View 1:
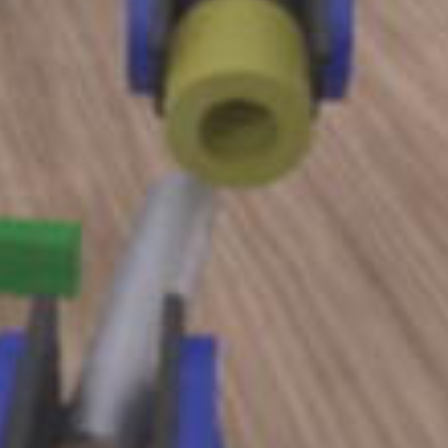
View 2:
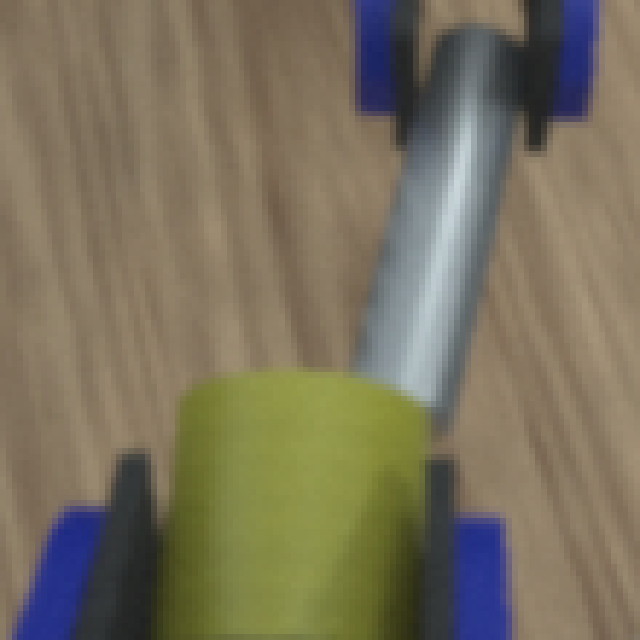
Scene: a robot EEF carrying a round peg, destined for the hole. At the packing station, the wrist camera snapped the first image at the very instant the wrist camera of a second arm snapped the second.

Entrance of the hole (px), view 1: (238, 132)
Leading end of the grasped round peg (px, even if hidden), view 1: (183, 198)
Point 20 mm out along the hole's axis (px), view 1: (238, 254)
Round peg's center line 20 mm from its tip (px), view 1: (139, 331)
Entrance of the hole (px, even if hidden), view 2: (303, 412)
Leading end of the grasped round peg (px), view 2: (393, 424)
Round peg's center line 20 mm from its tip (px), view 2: (447, 199)
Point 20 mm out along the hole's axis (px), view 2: (321, 161)
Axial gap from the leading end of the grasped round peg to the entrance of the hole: 2 mm
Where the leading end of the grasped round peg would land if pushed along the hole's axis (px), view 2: (392, 450)
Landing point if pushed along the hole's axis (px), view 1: (184, 186)
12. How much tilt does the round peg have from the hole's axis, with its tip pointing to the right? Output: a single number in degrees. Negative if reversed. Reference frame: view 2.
-11
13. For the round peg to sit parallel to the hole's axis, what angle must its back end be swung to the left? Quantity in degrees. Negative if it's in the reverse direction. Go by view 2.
11
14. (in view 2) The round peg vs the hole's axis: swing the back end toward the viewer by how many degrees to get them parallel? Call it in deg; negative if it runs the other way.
2
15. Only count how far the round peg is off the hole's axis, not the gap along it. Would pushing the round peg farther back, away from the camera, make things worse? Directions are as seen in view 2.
Yes
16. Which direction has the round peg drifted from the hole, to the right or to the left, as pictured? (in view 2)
It has drifted to the right.
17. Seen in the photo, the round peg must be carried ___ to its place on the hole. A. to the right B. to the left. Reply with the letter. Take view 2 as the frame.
B
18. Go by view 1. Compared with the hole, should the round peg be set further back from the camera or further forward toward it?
Further forward
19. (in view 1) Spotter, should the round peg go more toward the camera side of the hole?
Yes
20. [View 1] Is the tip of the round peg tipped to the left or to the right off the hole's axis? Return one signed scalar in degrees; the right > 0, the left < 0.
11
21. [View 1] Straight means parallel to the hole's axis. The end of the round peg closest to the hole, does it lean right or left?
It leans right.
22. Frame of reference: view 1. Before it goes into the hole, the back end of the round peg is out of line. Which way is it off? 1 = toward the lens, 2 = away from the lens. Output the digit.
2
